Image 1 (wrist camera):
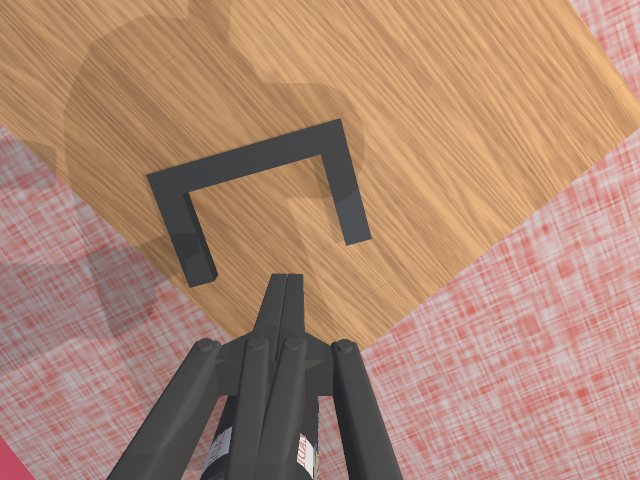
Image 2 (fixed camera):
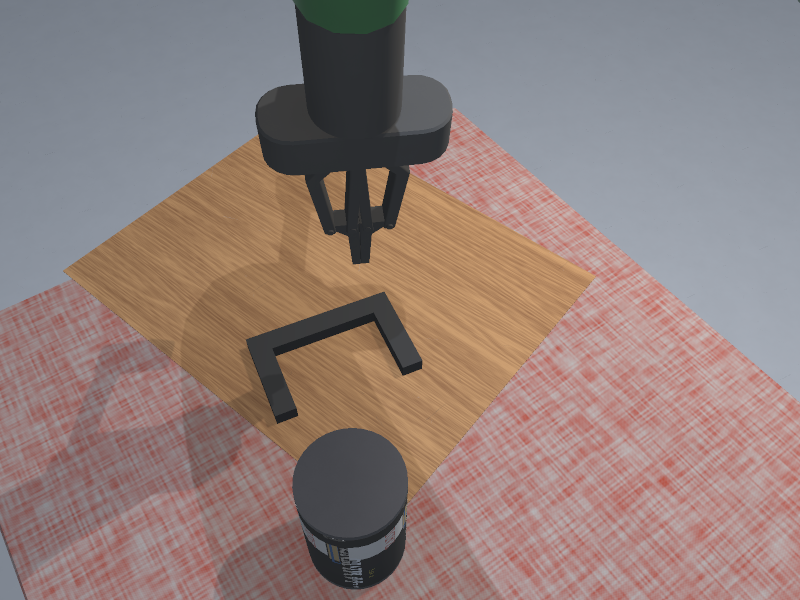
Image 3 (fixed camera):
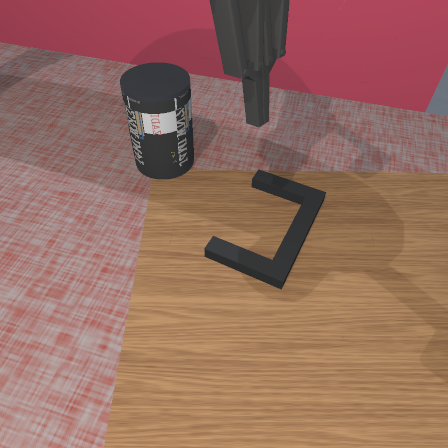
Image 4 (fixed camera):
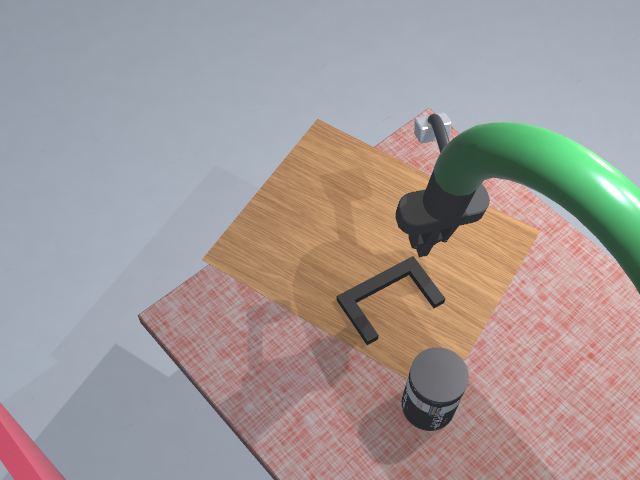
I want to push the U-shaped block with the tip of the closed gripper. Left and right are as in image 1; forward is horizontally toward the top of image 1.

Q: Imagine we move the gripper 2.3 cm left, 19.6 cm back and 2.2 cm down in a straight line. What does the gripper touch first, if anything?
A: Nothing
